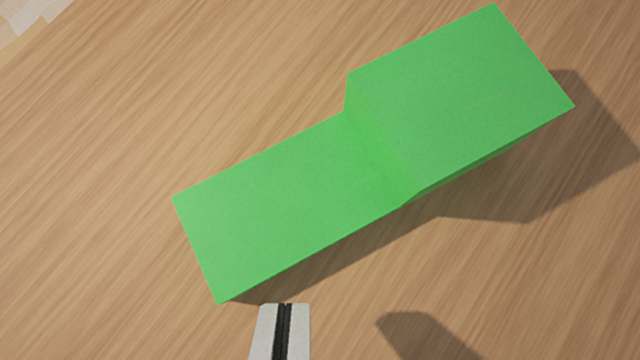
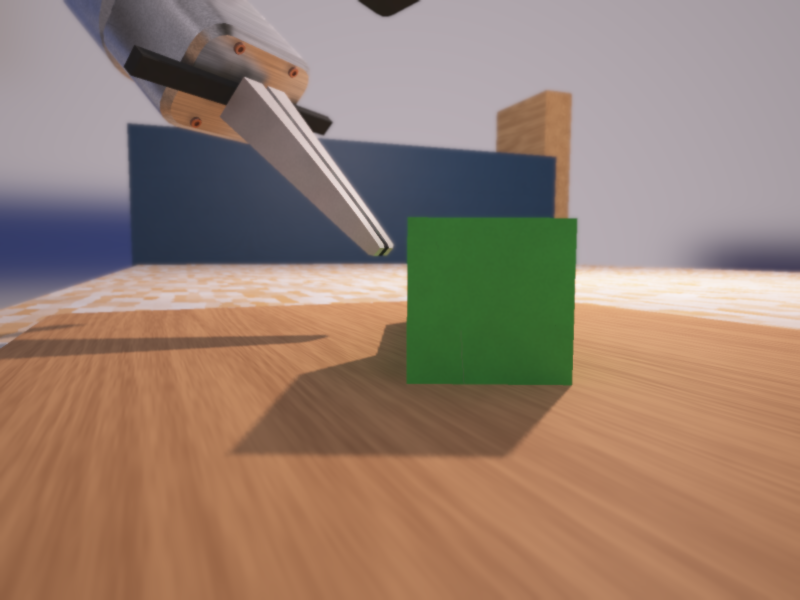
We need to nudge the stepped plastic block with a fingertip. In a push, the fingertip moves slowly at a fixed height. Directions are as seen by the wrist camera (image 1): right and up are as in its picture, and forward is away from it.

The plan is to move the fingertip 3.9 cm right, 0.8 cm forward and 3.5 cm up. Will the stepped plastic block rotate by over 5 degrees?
Yes.

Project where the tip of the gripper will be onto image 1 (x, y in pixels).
[427, 173]

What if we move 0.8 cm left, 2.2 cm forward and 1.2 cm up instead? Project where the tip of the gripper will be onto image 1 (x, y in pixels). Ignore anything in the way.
[269, 245]

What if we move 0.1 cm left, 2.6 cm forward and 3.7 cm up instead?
[291, 168]

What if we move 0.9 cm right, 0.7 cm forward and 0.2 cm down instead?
[319, 306]

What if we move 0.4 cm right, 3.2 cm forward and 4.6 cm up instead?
[305, 142]
